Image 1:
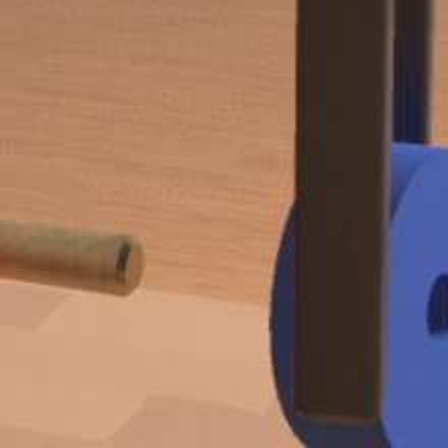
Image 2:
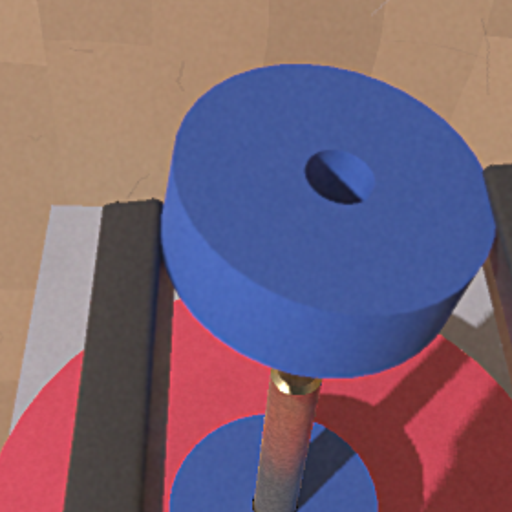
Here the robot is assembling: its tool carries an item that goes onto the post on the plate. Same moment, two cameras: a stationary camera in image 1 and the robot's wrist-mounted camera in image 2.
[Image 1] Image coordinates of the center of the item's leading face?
(340, 295)
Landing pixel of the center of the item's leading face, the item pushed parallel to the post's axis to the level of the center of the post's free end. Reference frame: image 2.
(293, 369)
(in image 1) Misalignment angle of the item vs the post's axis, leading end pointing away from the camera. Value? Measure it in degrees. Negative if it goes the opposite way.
+8
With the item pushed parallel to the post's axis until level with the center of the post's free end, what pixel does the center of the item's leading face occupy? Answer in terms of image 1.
(137, 265)
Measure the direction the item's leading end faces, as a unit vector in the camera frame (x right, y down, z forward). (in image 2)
[-0.26, 0.61, 0.74]
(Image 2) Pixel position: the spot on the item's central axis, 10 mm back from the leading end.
(331, 199)
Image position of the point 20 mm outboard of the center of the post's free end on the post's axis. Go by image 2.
(310, 290)
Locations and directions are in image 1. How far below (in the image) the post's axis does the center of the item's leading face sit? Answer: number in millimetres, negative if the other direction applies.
0
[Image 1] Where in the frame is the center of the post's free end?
(135, 267)
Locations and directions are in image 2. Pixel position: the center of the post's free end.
(297, 369)
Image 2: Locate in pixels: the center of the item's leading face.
(313, 246)
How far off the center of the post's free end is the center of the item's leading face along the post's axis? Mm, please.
29 mm
